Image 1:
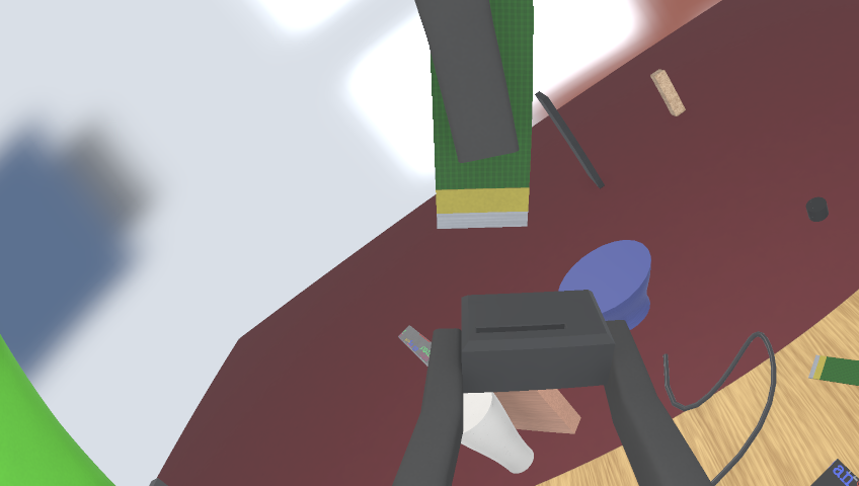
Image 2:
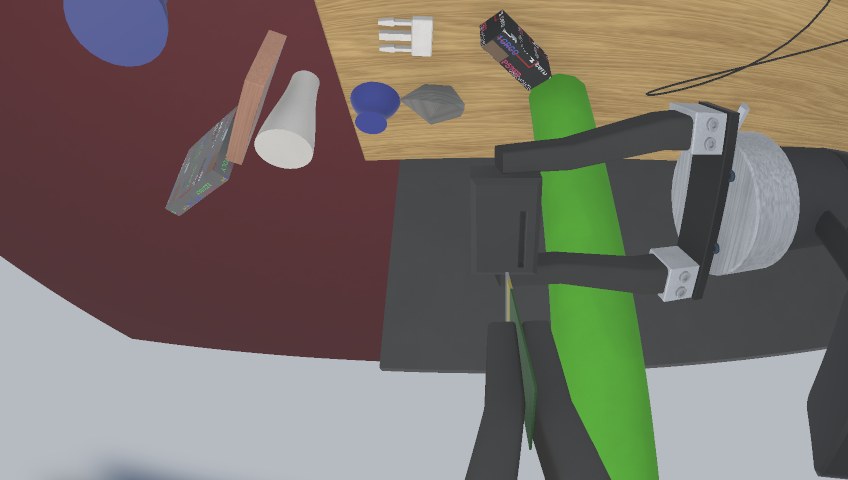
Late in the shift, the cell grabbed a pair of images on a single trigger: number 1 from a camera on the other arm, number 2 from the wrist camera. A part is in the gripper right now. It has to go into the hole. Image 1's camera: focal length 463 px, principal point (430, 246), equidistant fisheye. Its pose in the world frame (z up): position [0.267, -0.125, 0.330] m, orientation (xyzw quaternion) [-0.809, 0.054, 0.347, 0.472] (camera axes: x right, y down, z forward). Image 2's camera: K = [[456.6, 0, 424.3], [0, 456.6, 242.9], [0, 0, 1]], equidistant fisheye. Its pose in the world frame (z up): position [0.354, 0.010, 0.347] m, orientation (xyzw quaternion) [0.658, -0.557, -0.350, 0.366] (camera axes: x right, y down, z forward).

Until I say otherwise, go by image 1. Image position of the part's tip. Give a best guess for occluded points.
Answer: (482, 226)

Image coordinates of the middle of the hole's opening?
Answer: (521, 327)

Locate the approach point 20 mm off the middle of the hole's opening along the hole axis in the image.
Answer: (523, 257)

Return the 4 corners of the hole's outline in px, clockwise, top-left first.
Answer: (476, 327), (564, 323), (566, 327), (476, 332)

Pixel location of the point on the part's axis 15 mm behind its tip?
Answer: (482, 167)

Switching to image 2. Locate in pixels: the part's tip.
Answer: (507, 301)

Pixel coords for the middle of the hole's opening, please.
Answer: (522, 240)

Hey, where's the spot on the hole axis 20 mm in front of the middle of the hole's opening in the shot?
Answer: (527, 268)

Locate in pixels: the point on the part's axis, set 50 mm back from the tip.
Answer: (531, 413)

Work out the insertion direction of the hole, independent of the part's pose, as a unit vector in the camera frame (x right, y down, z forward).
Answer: [0.10, -0.45, 0.89]

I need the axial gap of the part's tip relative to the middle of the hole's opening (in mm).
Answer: 25.3 mm

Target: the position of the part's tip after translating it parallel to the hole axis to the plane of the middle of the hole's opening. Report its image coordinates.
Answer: (503, 262)

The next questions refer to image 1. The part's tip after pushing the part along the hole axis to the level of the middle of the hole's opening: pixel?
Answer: (484, 314)

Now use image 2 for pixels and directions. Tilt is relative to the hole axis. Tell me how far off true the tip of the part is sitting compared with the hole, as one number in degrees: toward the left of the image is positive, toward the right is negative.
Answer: 4°

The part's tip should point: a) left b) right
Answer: b

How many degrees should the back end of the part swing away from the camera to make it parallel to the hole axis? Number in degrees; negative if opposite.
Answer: 1

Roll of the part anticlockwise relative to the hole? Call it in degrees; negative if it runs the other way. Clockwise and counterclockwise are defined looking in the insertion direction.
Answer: 2

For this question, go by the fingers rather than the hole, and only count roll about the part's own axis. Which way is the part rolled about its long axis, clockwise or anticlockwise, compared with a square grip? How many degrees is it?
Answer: Anticlockwise, 2°

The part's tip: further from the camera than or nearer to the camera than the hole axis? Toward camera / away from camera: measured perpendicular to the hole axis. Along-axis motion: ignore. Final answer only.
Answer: Further

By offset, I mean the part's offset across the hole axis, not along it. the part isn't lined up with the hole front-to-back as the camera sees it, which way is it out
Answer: back, away from the camera
